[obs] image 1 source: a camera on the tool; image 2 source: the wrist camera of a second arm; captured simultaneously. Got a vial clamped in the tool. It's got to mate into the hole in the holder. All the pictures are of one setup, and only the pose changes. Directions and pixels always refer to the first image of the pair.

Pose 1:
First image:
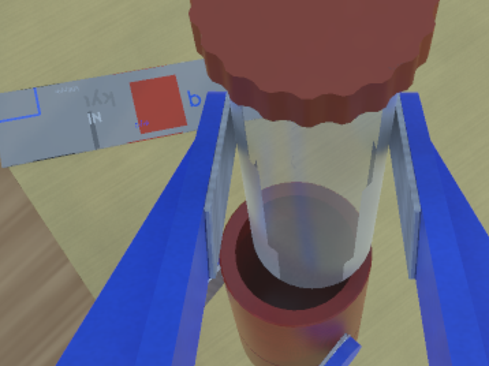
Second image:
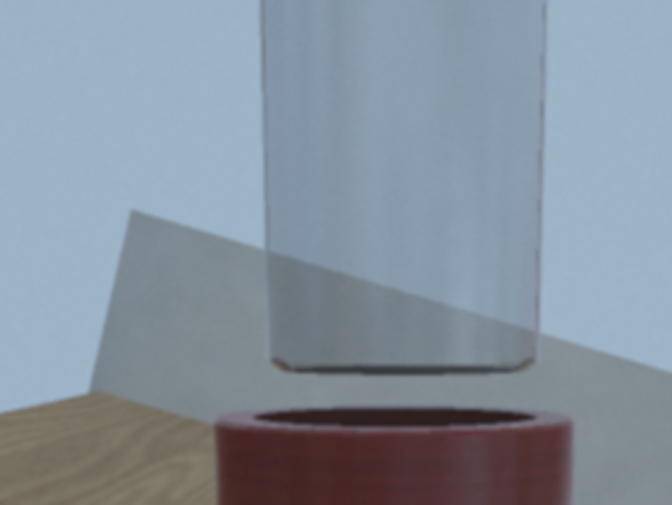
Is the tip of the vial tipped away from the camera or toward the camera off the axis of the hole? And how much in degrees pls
0°
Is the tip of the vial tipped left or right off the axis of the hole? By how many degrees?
0°
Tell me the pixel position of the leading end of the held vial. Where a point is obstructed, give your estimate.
(312, 231)
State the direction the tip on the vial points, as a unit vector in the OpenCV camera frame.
[0.00, 0.47, 0.88]

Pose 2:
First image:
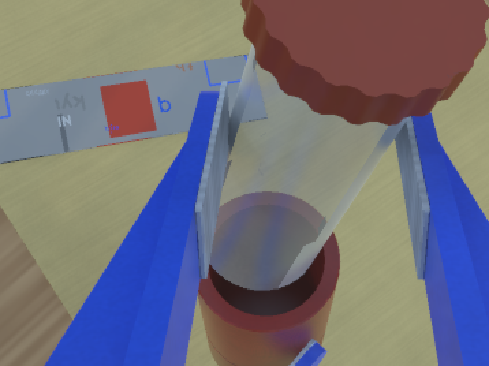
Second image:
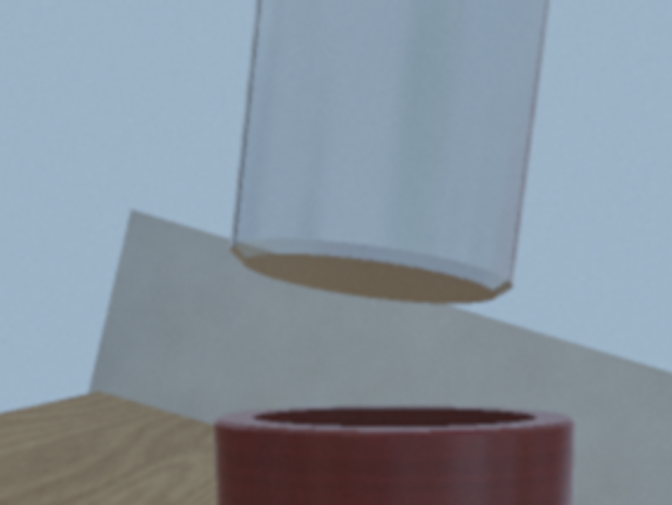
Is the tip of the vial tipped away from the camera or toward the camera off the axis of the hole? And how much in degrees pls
1° toward
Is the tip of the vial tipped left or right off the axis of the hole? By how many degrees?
10° left
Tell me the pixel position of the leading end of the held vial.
(258, 233)
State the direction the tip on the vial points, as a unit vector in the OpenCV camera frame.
[-0.23, 0.48, 0.85]

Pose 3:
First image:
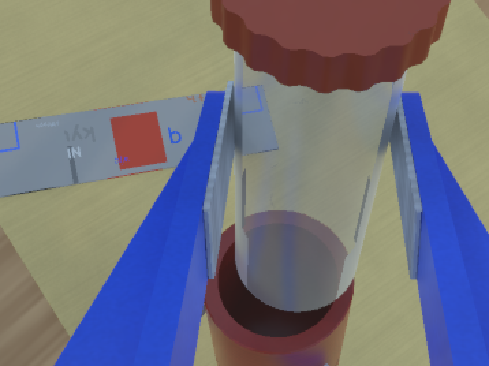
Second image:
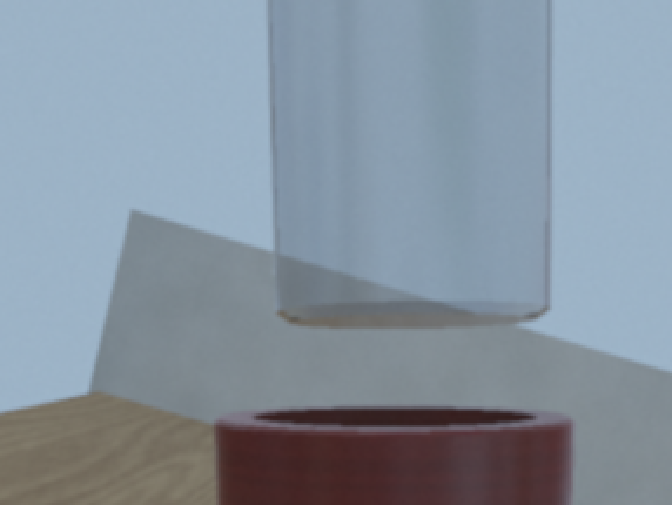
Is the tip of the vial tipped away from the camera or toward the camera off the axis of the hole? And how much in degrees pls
4° toward
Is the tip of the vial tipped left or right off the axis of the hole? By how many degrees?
2° left
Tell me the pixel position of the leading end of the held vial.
(296, 256)
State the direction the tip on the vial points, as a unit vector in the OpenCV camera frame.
[-0.07, 0.57, 0.81]

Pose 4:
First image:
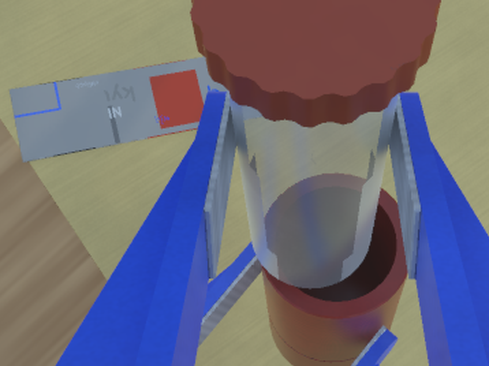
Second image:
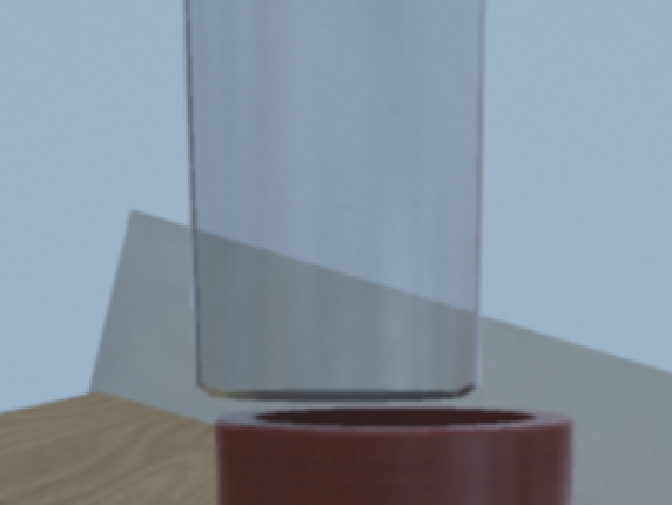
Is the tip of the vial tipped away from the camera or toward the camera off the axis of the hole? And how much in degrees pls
0°
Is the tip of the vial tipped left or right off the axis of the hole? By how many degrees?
0°
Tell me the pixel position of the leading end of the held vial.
(310, 231)
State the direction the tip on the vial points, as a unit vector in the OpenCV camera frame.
[-0.01, 0.47, 0.88]

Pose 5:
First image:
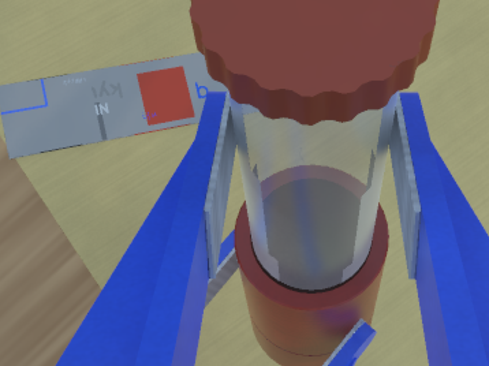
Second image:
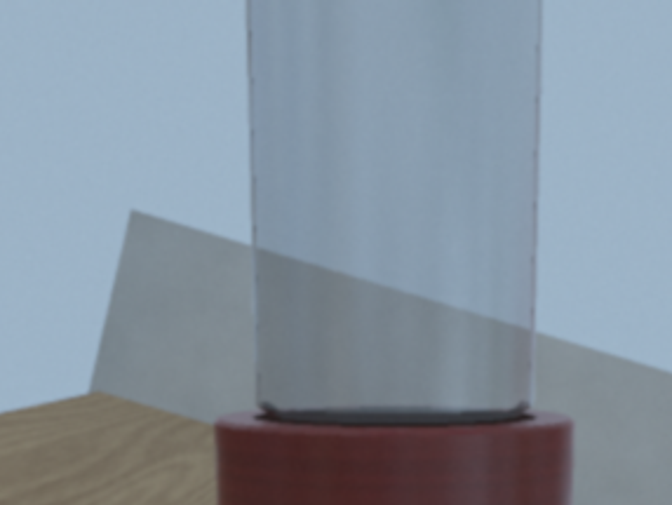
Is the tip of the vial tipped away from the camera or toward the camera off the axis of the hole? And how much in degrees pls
0°
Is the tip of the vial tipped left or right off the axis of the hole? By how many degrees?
0°
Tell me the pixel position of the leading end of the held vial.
(311, 233)
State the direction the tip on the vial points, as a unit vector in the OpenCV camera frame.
[-0.01, 0.48, 0.88]
